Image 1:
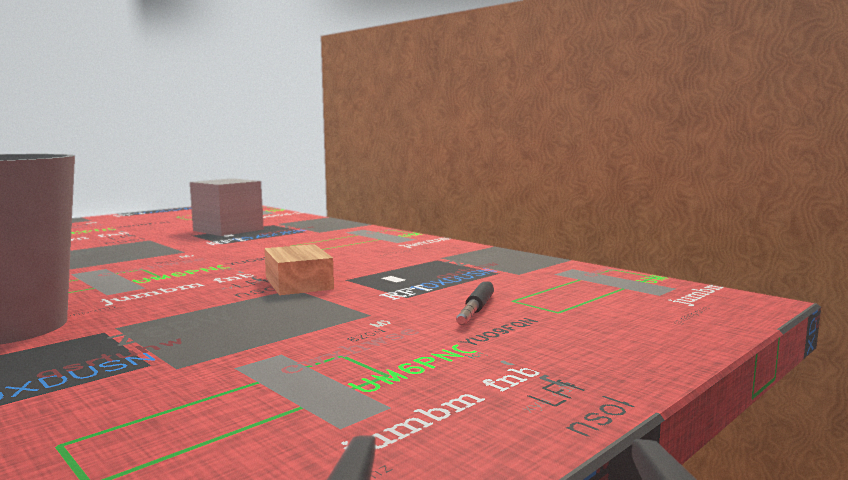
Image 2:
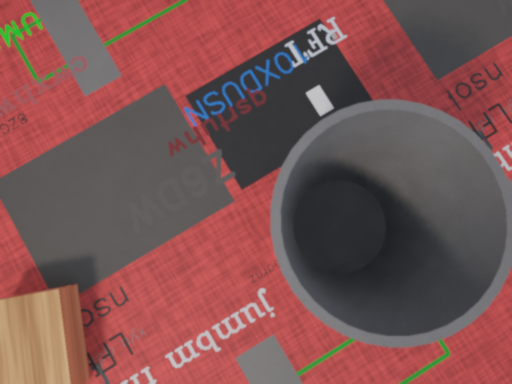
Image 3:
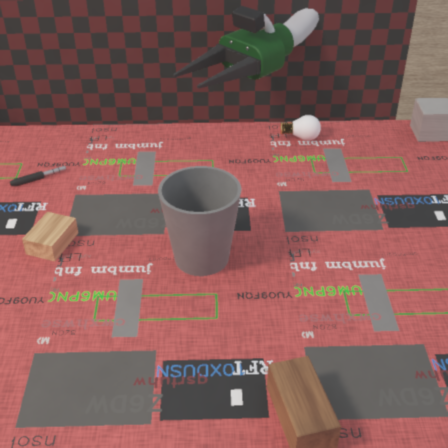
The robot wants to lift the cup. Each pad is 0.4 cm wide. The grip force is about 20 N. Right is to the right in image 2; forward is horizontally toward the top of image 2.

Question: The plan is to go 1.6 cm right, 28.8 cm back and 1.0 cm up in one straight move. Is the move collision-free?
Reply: Yes
